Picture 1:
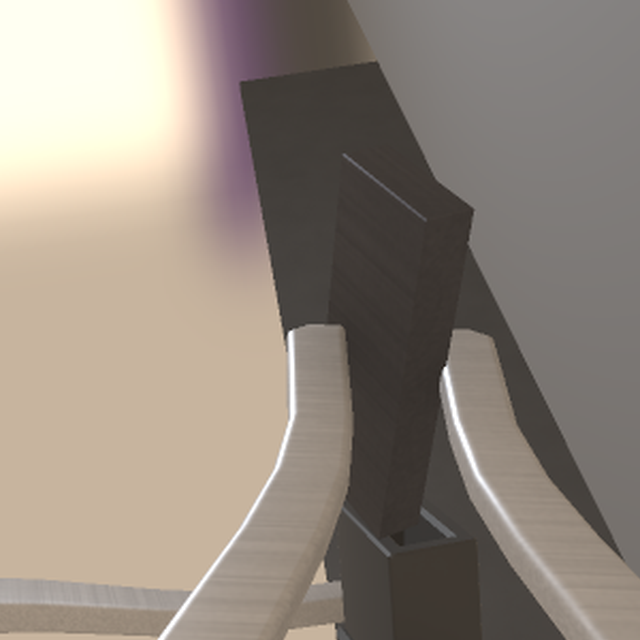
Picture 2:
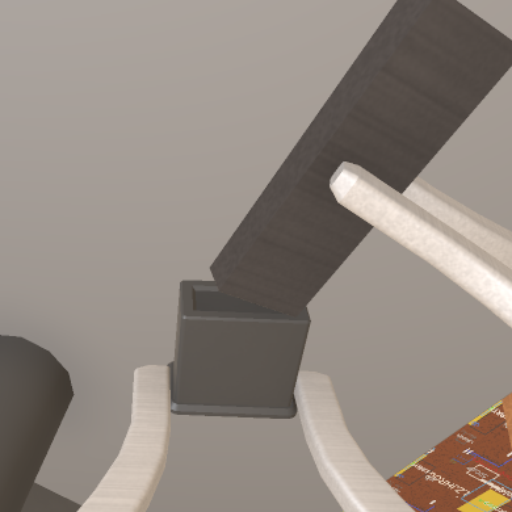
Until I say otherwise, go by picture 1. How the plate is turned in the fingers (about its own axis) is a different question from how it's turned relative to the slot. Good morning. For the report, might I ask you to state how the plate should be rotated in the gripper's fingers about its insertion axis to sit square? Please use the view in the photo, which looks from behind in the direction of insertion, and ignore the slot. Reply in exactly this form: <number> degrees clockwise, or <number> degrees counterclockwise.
28.6 degrees clockwise
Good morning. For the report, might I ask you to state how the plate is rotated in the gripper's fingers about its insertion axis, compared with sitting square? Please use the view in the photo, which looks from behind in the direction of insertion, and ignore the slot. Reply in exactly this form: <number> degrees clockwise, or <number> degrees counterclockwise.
28.6 degrees counterclockwise
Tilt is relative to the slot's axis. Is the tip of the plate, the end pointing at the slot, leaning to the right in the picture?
No
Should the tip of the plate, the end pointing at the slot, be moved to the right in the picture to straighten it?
Yes
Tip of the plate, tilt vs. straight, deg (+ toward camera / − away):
-25.2°
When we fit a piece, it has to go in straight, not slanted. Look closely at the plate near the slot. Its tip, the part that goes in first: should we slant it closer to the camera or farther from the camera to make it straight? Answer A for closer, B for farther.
A
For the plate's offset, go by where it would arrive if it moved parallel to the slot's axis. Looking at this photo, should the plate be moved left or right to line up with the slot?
It should be moved right.
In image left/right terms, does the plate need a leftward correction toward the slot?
No
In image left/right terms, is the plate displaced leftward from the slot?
Yes
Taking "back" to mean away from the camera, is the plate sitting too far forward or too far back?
too far forward
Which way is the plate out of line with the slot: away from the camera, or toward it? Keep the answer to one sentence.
It is out of line toward the camera.
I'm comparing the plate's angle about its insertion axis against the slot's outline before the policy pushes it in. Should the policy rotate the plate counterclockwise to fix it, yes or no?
No.
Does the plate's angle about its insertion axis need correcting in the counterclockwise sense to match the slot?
No.
